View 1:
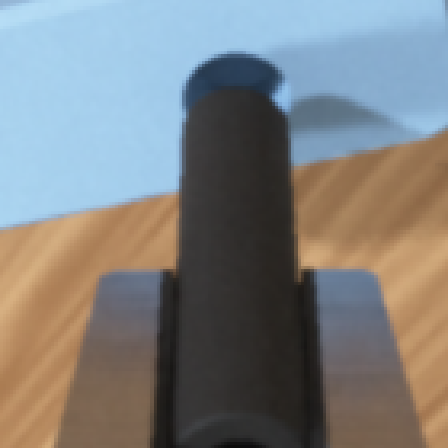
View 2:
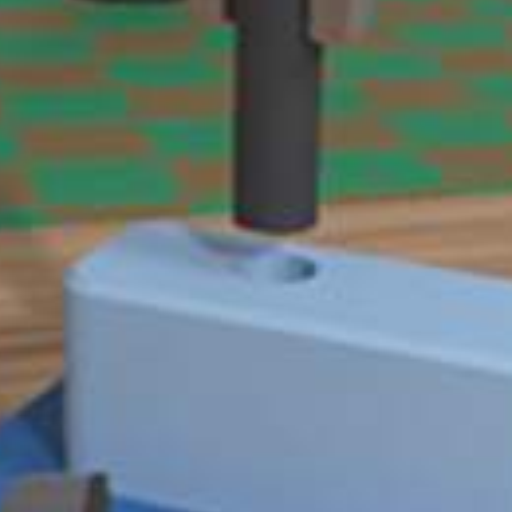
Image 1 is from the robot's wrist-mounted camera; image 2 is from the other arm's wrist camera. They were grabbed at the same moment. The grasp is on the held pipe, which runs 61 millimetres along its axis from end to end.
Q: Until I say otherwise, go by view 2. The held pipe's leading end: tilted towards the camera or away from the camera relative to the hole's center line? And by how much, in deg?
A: 0°
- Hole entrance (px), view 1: (236, 99)
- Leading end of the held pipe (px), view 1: (235, 133)
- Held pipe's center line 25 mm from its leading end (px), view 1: (237, 247)
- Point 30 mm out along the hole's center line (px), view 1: (237, 231)
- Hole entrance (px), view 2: (273, 267)
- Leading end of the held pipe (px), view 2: (275, 221)
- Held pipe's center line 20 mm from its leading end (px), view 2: (277, 106)
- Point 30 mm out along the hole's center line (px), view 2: (278, 97)
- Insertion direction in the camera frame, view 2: [-0.04, 0.91, 0.41]
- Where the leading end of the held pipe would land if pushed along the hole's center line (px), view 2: (273, 268)
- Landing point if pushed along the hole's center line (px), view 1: (235, 99)
